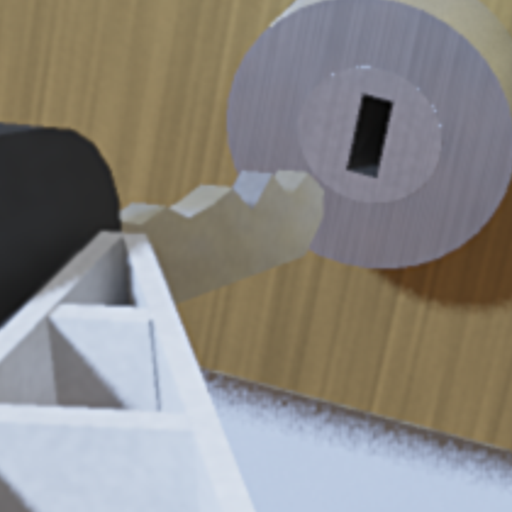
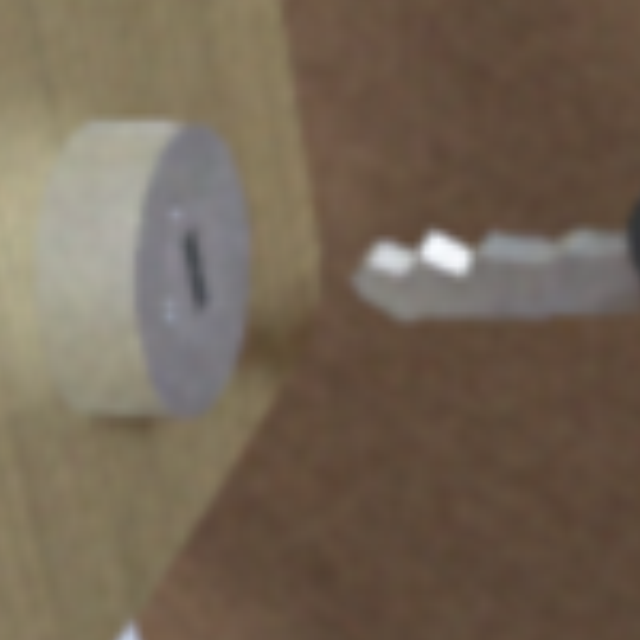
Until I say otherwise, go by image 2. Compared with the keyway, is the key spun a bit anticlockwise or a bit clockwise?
anticlockwise
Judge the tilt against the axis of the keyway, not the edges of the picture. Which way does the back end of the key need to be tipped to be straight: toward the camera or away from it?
The back end needs to be tipped away from the camera.
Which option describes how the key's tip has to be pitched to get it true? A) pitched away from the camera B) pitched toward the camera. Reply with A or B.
B
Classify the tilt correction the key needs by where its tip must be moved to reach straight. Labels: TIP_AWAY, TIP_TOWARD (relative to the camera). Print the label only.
TIP_TOWARD
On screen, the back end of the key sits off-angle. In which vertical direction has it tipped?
Up
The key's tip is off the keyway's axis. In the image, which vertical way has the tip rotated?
Down
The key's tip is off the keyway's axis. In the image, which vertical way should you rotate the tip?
Up
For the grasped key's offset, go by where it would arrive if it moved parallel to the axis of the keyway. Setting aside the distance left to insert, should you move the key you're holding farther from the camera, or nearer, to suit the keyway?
Farther
